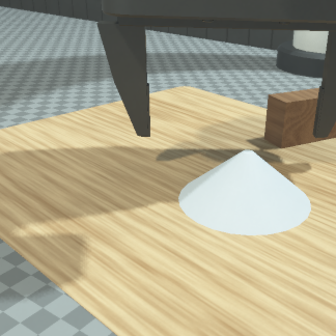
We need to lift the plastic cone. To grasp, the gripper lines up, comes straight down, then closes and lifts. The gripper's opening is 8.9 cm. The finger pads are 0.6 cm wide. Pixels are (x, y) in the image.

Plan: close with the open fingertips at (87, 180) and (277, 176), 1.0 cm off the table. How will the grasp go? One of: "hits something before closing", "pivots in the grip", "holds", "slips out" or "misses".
hits something before closing
